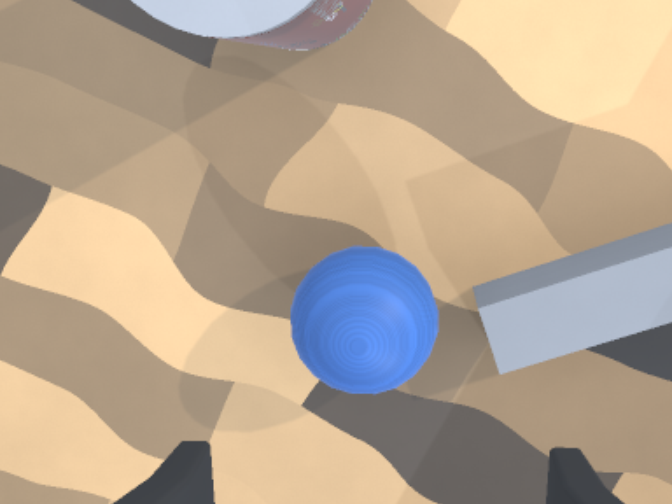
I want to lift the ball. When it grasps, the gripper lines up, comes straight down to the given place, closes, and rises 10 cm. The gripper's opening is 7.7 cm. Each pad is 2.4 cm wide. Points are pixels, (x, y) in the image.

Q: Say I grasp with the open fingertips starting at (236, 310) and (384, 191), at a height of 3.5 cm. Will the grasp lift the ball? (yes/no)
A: no
